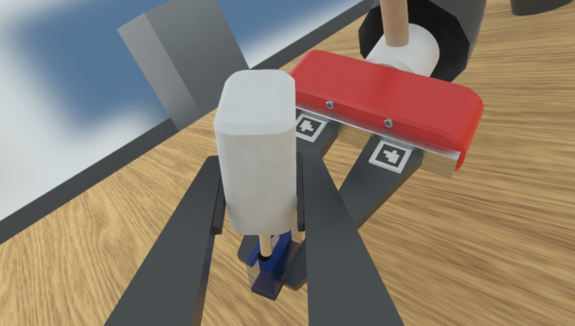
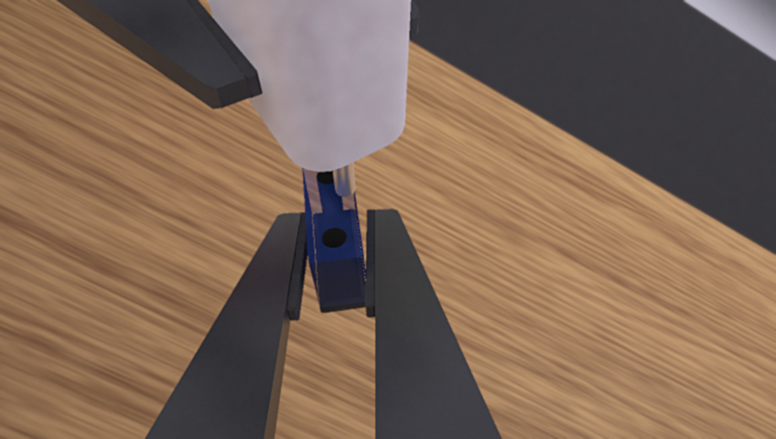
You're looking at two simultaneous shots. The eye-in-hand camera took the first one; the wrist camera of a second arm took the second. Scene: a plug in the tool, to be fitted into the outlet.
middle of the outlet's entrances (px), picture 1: [274, 238]
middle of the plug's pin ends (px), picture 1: [267, 233]
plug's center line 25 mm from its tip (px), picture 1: [264, 186]
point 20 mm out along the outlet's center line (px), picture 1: [271, 206]
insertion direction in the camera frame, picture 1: [0.04, 0.74, 0.67]
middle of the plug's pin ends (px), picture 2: [324, 161]
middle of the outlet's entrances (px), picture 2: [330, 205]
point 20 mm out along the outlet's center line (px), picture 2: [320, 142]
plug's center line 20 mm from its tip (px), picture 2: [314, 95]
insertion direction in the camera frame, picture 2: [0.01, 0.62, 0.78]
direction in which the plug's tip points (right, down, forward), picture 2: [-0.01, 0.56, 0.83]
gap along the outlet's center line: 9 mm
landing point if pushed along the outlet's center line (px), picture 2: [328, 188]
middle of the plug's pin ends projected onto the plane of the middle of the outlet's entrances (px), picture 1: [269, 247]
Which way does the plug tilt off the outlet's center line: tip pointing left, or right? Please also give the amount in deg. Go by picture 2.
left, 0.3 degrees
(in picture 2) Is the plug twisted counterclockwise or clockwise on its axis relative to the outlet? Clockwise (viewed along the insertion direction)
counterclockwise
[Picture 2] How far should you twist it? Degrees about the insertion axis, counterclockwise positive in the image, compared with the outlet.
-24.5
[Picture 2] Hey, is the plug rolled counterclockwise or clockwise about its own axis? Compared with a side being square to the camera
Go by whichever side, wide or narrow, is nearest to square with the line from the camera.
counterclockwise
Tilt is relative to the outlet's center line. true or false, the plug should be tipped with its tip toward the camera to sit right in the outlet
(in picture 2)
true
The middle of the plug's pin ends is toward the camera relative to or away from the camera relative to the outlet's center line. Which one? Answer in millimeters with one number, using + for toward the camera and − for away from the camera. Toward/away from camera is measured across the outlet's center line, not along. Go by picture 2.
-5
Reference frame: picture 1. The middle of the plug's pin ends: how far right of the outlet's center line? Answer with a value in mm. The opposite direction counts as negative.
-3
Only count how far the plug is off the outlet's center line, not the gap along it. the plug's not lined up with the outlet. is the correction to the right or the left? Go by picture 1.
to the right
